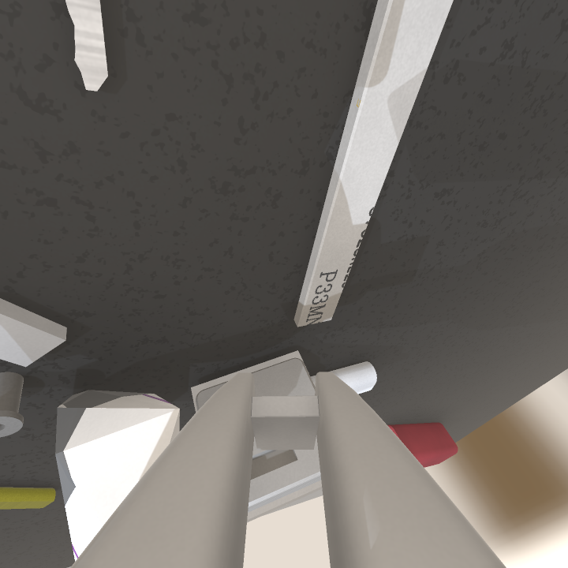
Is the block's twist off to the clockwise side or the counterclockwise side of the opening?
clockwise

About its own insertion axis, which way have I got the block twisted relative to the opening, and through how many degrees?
Clockwise, through 20 degrees.

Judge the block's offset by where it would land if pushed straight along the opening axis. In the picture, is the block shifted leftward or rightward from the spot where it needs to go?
It's shifted rightward.

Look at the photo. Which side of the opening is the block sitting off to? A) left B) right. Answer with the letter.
B

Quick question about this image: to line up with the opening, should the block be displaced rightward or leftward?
It should be displaced leftward.

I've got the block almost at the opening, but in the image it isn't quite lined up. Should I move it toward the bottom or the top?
top
